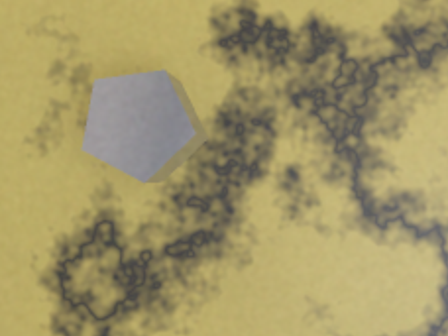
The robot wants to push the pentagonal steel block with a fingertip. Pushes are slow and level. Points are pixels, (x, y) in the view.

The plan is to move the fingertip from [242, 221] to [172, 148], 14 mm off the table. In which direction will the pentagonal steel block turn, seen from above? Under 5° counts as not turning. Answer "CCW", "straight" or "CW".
straight
